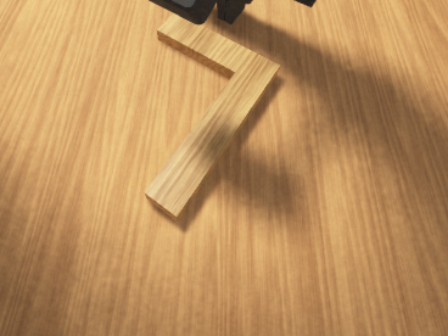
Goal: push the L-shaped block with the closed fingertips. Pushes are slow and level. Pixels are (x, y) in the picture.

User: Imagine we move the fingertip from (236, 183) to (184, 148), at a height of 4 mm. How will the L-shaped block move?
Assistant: It slides, and turns clockwise by about 20° (seen from above).
